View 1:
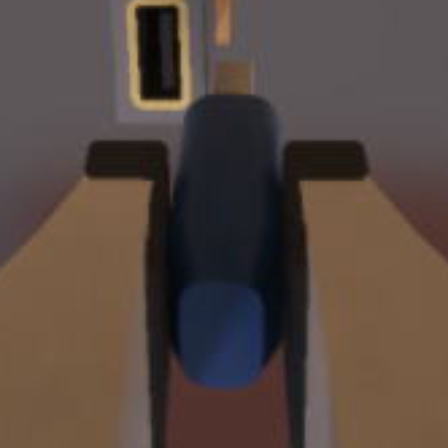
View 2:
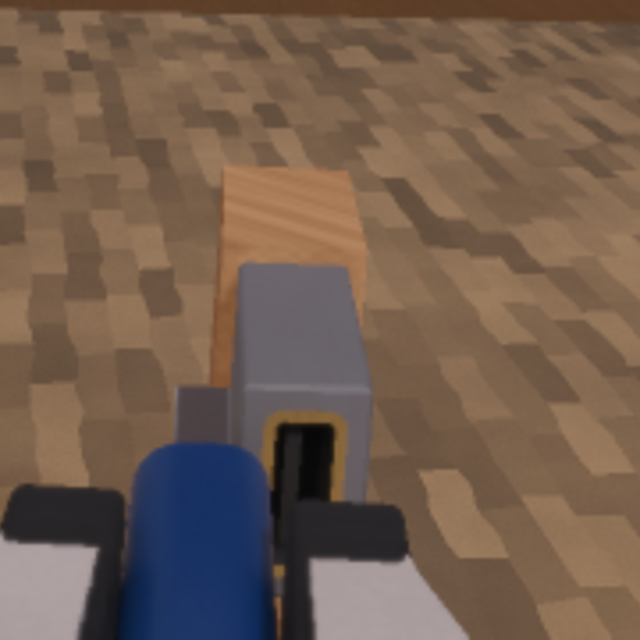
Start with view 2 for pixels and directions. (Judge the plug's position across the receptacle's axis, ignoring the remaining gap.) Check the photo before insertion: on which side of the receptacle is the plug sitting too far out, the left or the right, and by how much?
The left, 8.4 mm

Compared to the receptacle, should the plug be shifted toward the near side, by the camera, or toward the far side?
Toward the far side, 6.1 mm.
